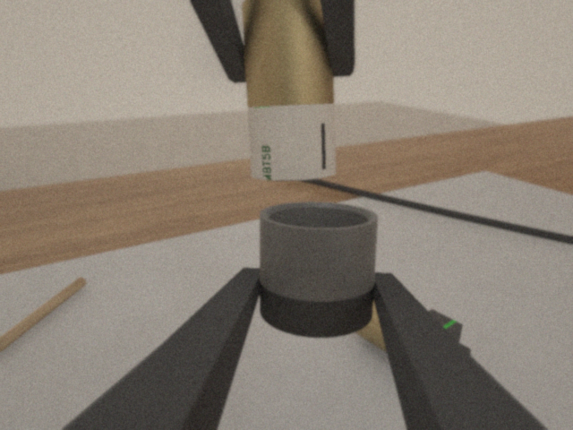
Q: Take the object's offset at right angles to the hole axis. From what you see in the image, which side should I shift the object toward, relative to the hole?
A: The right
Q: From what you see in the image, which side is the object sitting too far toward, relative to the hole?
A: The left
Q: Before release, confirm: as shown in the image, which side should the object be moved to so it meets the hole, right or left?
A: Right
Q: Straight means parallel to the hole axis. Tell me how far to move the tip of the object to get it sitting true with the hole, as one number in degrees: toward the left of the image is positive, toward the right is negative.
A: 3°
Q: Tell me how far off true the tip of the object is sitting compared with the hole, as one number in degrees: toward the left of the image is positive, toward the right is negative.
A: -3°
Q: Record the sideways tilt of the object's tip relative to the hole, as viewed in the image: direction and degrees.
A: Right, 3°
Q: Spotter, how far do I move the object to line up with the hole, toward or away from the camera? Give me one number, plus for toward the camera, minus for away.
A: +20 mm
